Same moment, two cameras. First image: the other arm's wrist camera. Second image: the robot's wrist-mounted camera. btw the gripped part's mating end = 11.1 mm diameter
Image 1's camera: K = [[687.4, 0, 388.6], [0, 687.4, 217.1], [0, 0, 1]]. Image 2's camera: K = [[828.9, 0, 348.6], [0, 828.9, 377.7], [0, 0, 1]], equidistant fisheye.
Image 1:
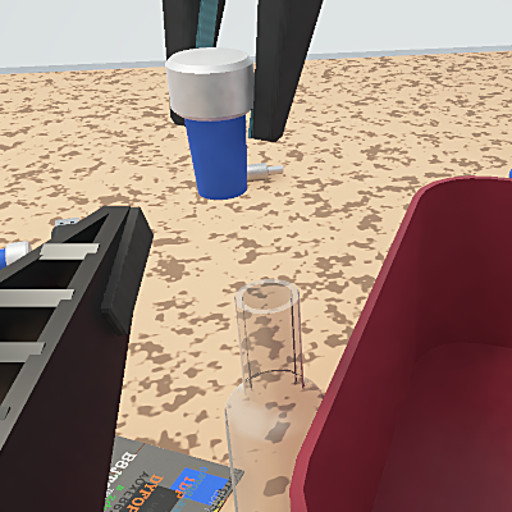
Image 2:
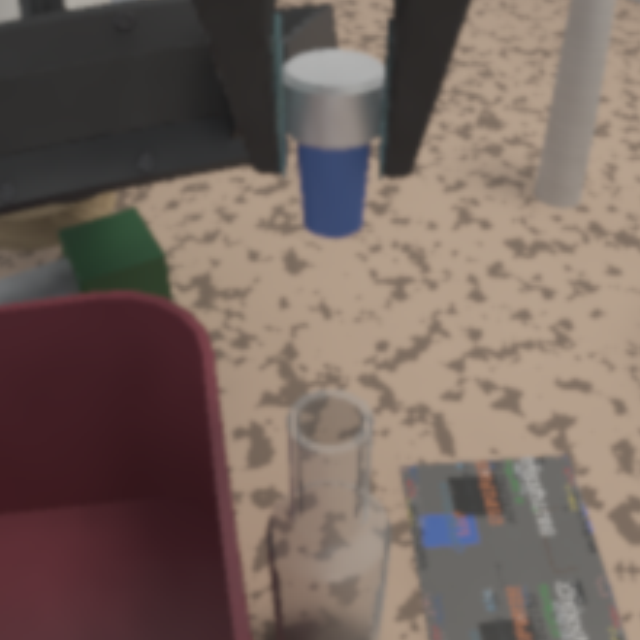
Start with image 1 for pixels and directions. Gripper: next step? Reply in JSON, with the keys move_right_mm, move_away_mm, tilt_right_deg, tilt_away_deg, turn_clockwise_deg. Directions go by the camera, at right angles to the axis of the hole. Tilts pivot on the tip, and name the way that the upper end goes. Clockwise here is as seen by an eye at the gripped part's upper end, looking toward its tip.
{"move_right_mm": 7.4, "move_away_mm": 10.3, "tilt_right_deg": 0, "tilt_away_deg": 1, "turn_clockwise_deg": 0}
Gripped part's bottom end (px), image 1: [222, 189]
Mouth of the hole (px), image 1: [267, 295]
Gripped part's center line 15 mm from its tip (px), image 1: [215, 117]
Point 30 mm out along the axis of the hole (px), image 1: [258, 177]
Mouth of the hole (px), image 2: [330, 420]
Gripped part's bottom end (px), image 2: [333, 221]
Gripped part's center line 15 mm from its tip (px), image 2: [333, 137]
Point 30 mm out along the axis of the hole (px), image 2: [331, 282]
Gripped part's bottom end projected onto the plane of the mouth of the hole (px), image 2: [331, 368]
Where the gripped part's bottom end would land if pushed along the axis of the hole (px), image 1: [236, 324]

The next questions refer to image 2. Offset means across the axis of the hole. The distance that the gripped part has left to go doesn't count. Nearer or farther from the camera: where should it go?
nearer

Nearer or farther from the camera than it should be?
farther

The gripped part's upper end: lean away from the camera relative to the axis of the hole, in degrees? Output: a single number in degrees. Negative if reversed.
1
